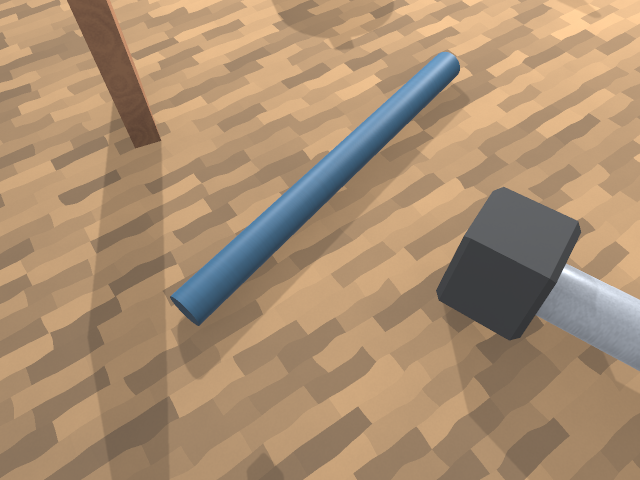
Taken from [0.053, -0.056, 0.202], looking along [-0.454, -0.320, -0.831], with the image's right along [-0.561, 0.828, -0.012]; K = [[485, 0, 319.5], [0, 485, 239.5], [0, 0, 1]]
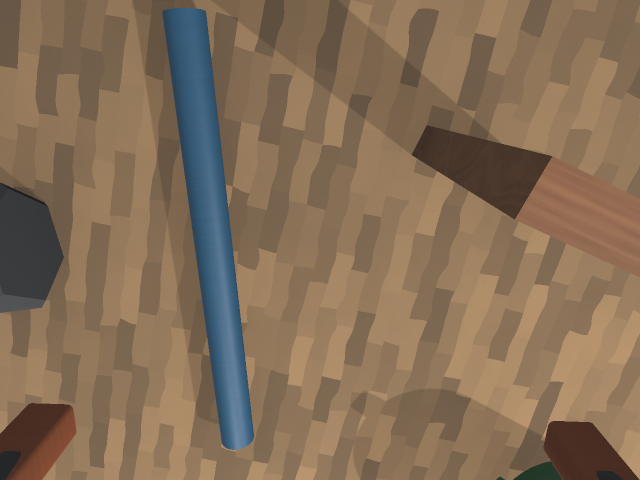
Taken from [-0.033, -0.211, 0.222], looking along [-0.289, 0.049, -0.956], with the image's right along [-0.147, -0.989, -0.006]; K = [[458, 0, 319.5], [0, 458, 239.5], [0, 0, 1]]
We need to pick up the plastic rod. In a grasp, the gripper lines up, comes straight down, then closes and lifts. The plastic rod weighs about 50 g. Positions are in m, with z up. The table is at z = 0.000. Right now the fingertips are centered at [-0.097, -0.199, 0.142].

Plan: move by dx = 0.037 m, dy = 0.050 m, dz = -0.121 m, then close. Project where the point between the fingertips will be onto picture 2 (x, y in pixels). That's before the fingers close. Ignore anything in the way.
[192, 184]

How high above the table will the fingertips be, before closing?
0.021 m

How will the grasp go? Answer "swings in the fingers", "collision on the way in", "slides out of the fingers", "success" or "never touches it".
never touches it

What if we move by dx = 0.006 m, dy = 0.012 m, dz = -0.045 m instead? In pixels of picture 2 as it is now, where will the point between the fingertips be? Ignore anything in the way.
[273, 313]
